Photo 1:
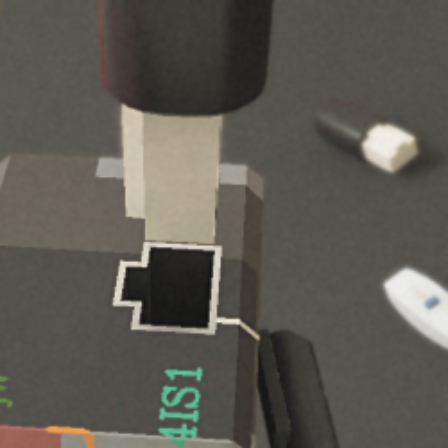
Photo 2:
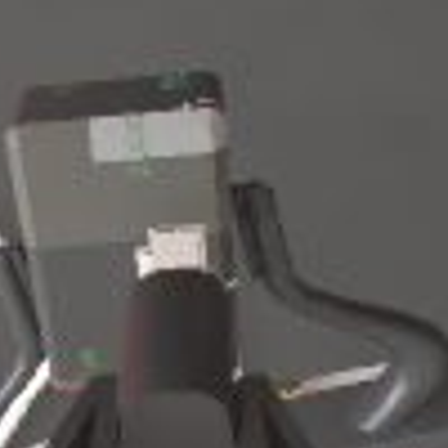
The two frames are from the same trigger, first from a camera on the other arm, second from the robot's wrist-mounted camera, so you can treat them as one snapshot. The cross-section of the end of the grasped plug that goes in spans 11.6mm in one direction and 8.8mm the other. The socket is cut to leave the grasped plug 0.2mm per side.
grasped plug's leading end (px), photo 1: [183, 206]

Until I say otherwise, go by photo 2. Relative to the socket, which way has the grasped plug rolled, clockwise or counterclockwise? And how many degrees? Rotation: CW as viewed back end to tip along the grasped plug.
0 deg
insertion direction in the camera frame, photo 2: [0.00, -0.56, 0.83]
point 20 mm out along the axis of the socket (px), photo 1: [180, 115]
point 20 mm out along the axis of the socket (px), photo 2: [179, 331]
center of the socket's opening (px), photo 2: [179, 265]
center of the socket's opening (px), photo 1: [178, 286]
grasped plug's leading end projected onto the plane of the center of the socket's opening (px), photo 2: [179, 243]
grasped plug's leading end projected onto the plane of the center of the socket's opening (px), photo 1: [182, 263]
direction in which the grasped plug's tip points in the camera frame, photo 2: [0.00, -0.57, 0.82]

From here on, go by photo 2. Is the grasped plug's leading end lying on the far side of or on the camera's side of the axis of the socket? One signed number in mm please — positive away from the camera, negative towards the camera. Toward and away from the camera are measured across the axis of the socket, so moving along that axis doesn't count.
-4

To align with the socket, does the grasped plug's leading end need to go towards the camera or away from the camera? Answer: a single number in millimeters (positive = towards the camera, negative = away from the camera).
-4
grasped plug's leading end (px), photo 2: [179, 266]
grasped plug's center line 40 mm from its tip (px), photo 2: [178, 425]
